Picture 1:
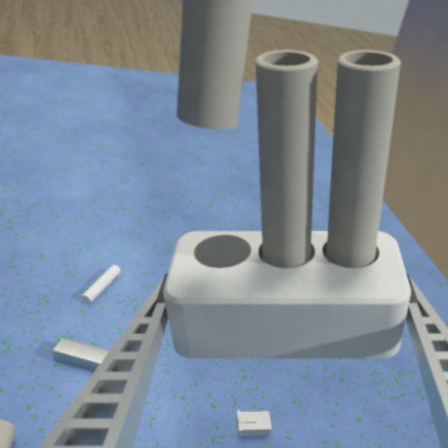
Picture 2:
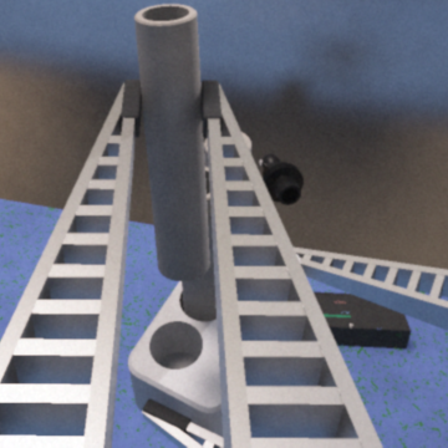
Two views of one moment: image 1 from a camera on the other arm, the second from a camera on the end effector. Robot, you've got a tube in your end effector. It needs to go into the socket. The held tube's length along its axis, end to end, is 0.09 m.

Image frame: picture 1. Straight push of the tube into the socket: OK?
No. Tilt the tube's back end 11° left and 4° toward the camera, pivoting on its tip. Move the tube 6.6 mm away from the camera. Then guide it straight in.
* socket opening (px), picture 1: (222,250)
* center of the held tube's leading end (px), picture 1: (207,119)
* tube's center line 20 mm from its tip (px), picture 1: (213,47)
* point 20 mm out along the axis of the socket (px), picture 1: (218,203)
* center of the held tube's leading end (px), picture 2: (183,263)
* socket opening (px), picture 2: (176,344)
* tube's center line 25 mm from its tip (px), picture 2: (179,203)
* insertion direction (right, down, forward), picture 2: [0.06, 0.80, 0.59]
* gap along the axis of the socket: 52.8 mm
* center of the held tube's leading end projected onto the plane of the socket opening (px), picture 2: (191,351)
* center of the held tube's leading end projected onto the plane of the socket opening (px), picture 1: (221,261)
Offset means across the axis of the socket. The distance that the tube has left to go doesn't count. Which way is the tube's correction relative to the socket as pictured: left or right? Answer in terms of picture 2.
Left
